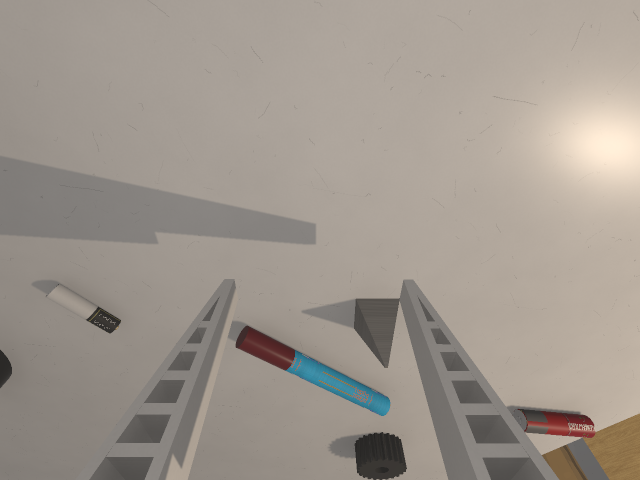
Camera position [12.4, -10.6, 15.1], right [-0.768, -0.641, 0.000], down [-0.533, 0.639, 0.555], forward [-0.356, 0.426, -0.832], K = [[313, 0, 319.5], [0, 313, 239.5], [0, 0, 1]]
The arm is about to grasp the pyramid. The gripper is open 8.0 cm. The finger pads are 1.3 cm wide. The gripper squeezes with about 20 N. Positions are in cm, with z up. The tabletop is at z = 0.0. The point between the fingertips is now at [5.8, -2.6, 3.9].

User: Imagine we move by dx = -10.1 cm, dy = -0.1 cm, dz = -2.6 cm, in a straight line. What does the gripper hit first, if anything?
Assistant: The pyramid

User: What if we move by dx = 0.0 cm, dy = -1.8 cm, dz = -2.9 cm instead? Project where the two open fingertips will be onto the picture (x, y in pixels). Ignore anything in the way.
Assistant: [265, 233] and [414, 233]

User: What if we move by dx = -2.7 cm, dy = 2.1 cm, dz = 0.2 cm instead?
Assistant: [259, 337] and [407, 337]

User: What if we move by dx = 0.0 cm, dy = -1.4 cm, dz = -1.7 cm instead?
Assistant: [258, 251] and [415, 251]
